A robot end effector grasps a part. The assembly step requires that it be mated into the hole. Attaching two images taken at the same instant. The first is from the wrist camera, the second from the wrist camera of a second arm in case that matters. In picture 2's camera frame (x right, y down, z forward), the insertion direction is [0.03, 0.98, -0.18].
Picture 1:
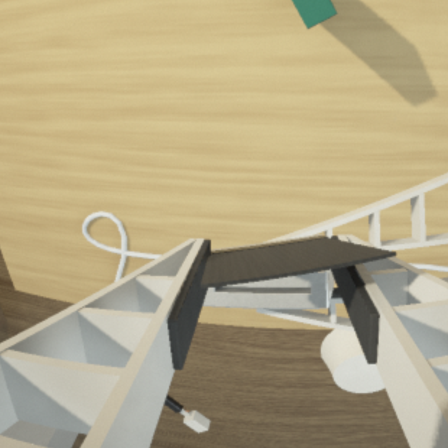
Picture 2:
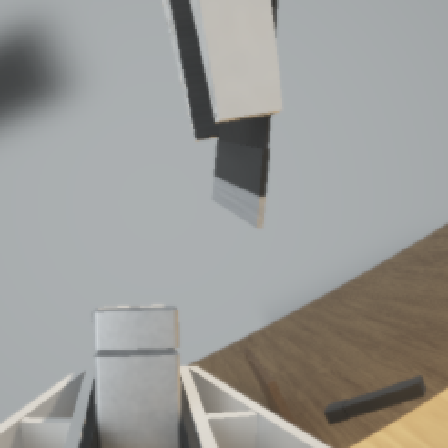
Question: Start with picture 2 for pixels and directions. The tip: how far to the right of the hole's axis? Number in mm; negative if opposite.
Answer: 15.2
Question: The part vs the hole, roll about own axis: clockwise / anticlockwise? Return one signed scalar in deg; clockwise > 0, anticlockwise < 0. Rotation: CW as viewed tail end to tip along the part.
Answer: -5
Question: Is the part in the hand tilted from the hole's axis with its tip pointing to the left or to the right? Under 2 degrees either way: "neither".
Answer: left
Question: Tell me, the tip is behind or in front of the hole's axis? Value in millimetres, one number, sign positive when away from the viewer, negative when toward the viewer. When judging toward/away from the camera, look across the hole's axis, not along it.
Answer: -3.4
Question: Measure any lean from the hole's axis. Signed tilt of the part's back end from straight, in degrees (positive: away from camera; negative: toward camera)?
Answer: -18°
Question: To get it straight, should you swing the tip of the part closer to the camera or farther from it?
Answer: closer
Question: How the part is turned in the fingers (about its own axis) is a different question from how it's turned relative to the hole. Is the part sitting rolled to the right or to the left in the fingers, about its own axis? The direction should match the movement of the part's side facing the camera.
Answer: right
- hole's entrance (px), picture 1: (261, 290)
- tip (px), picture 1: (265, 244)
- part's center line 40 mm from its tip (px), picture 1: (293, 265)
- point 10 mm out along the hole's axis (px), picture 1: (251, 301)
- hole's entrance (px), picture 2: (135, 306)
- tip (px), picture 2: (233, 211)
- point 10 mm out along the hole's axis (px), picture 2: (133, 240)
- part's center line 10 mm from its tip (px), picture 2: (239, 143)
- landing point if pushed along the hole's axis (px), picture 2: (238, 303)
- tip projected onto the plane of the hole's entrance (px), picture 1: (276, 235)
